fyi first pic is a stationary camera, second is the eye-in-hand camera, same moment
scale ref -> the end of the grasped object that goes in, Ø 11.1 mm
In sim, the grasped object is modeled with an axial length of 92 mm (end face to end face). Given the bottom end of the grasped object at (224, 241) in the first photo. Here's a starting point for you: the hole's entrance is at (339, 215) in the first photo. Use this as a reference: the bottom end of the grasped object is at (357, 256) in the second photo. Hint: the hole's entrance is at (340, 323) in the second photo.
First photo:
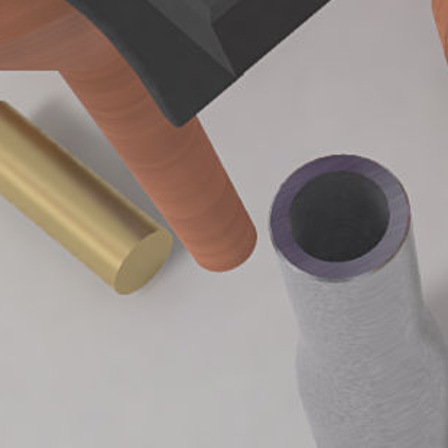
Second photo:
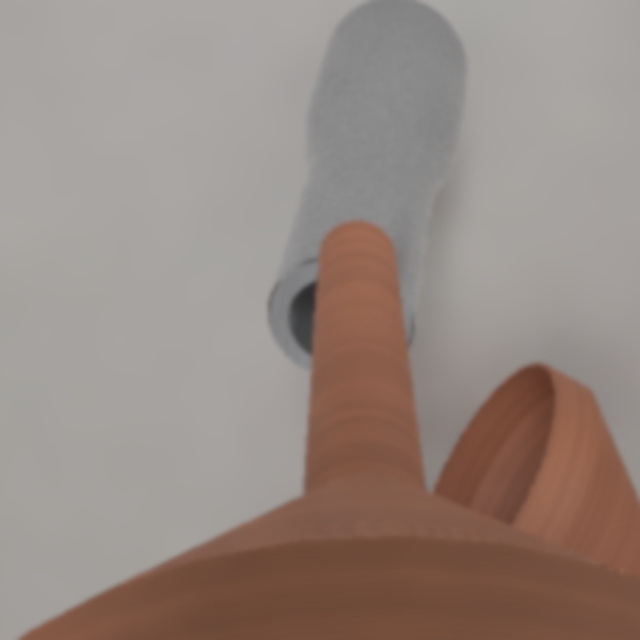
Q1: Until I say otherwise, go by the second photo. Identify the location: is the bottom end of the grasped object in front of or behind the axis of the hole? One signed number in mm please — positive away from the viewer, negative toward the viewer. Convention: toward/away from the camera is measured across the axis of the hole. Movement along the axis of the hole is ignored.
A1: -15.9

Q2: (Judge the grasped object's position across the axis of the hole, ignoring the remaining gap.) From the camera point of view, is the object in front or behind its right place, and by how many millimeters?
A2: In front, 15.9 mm

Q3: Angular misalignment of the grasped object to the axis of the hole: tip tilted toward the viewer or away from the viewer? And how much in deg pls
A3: away, 5°

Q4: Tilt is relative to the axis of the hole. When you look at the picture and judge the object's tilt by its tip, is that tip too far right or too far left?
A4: The tip is too far left.

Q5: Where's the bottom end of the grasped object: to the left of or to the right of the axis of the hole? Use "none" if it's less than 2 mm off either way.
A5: none

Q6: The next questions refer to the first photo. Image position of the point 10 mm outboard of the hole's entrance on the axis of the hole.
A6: (331, 181)

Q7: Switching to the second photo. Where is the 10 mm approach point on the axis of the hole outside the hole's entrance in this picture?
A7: (330, 368)

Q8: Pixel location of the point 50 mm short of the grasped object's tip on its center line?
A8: (366, 537)

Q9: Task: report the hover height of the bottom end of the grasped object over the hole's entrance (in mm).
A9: 9.0 mm

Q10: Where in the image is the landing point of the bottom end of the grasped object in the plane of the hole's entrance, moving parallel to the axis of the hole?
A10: (365, 217)

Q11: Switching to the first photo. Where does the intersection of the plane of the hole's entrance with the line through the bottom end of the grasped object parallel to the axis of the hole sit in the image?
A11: (234, 270)

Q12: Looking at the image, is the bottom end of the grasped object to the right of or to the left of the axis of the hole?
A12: left

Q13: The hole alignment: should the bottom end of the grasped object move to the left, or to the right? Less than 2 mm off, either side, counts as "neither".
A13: right
